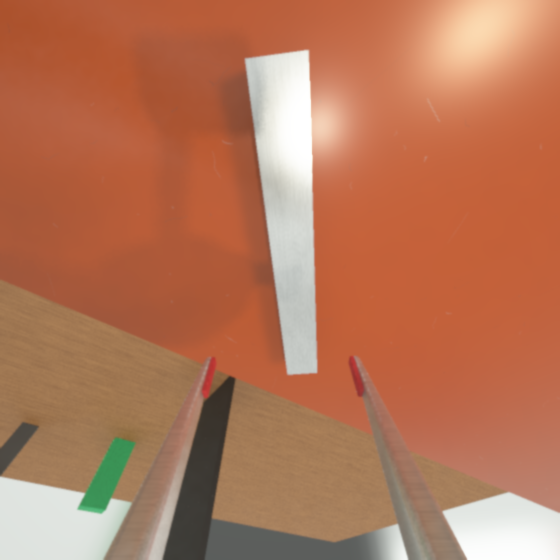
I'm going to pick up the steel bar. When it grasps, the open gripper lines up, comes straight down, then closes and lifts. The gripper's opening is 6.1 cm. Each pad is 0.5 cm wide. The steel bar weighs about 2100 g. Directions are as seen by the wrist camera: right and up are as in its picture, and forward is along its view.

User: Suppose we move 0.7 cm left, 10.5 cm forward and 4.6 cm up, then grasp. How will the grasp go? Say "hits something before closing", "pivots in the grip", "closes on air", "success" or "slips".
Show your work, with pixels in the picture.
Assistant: Open fingertips: (239, 270) and (307, 269)
Their height above the table: 1.9 cm
Way in: a finger hits the steel bar at (310, 273).
Answer: hits something before closing

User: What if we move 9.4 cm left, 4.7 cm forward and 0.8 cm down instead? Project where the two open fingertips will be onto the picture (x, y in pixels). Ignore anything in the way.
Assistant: (92, 349) and (185, 348)

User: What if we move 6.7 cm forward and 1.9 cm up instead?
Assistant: (239, 304) and (323, 304)

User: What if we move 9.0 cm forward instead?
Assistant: (244, 324) and (317, 323)

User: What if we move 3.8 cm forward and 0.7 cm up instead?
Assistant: (232, 327) and (331, 326)

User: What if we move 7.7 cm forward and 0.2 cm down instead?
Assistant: (242, 329) and (320, 328)

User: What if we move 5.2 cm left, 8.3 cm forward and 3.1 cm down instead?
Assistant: (178, 364) and (254, 363)

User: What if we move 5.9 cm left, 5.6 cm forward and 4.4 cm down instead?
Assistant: (152, 396) and (240, 396)

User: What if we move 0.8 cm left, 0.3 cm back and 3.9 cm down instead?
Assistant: (196, 449) and (332, 448)
